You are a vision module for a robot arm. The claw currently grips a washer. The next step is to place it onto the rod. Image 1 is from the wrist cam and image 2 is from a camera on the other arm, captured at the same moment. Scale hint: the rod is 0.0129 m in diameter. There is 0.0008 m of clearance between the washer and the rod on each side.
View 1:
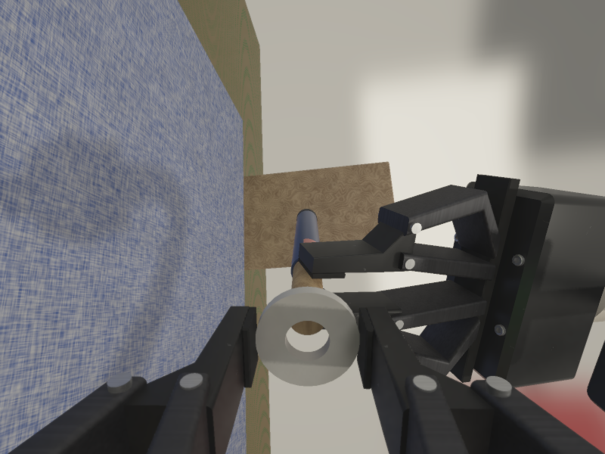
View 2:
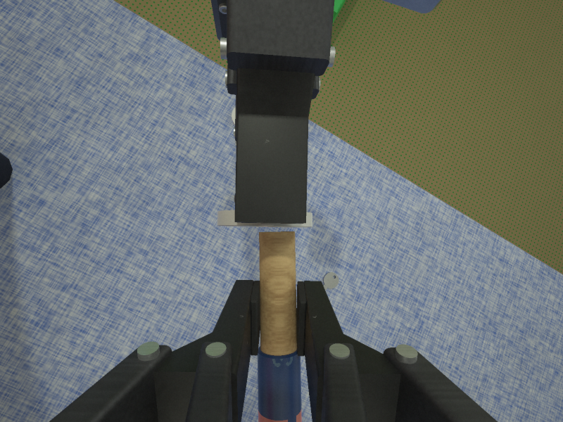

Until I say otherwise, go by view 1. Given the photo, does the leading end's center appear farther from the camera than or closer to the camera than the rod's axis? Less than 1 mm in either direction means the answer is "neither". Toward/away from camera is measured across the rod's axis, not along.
farther
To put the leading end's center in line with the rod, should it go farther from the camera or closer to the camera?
closer
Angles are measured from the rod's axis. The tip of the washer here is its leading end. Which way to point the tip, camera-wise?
Toward the camera.
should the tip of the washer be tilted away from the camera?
no
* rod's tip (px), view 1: (307, 318)
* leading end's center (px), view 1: (307, 332)
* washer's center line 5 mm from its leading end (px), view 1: (307, 341)
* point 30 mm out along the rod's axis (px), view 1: (307, 381)
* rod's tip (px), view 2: (277, 231)
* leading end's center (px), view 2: (265, 226)
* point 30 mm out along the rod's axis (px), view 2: (275, 149)
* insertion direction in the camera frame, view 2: [0.02, 1.00, -0.05]
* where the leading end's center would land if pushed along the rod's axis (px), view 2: (265, 232)
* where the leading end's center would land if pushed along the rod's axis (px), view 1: (307, 329)
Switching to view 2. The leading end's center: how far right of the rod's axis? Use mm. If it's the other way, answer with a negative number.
-4.3
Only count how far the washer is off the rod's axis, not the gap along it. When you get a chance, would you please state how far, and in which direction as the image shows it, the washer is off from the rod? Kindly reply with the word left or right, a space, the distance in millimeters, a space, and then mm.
left 4.3 mm
